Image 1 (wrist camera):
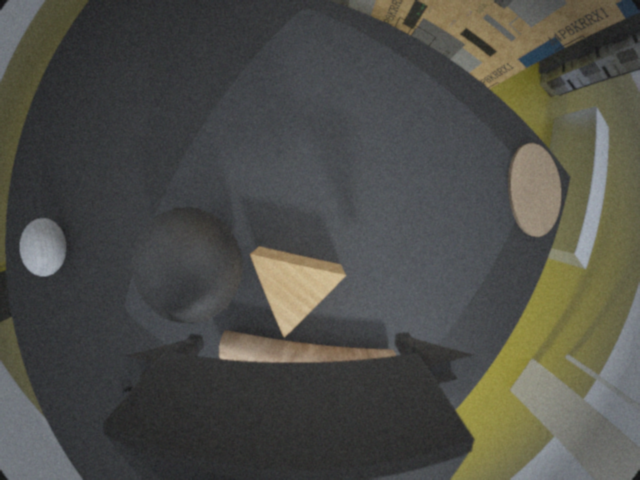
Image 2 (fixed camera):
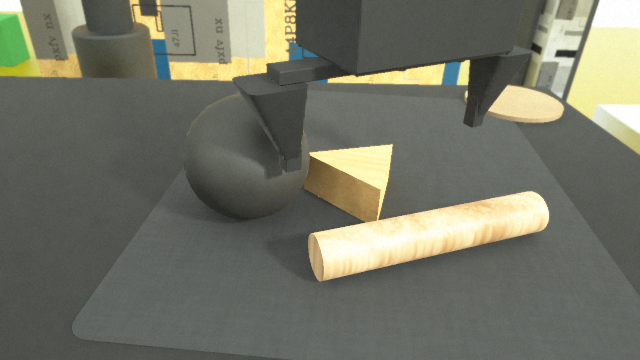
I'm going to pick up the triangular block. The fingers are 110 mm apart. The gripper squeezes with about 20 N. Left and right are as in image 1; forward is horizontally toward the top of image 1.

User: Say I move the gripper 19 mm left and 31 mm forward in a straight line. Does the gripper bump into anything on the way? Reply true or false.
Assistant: true
